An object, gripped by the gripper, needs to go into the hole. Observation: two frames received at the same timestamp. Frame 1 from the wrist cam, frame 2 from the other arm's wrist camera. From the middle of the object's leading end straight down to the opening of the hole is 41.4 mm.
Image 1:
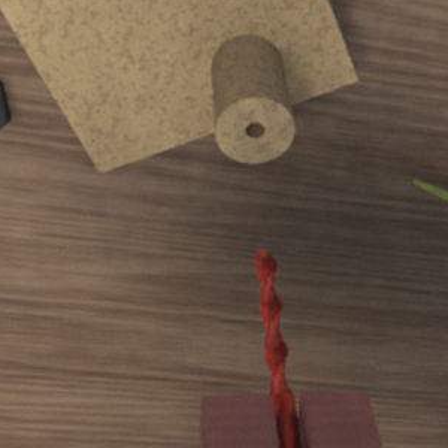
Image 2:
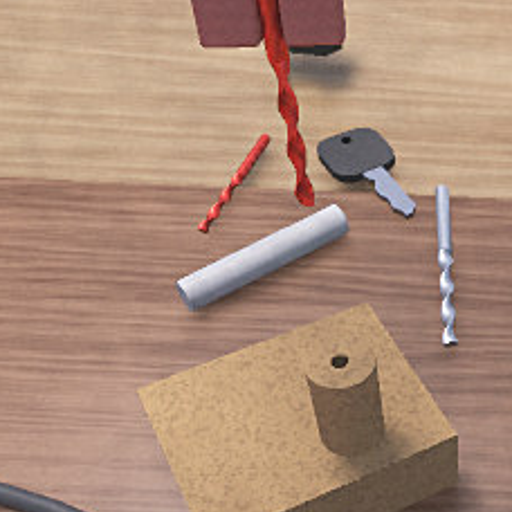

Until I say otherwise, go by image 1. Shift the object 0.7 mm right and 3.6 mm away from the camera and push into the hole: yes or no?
Yes. It's already straight, so go ahead.
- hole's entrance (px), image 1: (255, 131)
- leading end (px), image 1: (265, 256)
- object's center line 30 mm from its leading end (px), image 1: (282, 403)
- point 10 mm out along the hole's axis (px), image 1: (258, 160)
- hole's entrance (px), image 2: (339, 360)
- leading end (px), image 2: (306, 202)
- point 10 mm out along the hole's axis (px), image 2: (333, 330)
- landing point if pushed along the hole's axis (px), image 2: (334, 349)
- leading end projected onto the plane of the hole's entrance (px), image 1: (249, 117)
